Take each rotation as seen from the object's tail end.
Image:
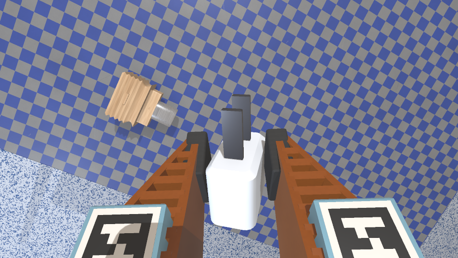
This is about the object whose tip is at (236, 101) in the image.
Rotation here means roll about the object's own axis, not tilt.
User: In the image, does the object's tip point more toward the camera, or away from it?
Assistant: Toward

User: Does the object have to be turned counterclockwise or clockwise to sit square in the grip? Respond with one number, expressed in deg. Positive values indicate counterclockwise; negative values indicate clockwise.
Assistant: -14
